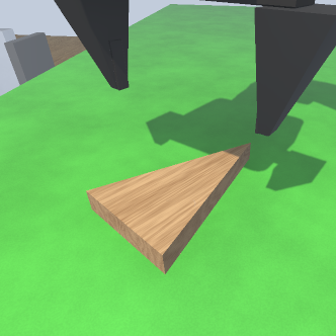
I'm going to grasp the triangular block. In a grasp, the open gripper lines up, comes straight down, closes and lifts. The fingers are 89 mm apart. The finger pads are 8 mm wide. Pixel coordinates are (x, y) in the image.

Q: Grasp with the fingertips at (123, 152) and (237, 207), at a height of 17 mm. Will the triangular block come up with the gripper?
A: No.
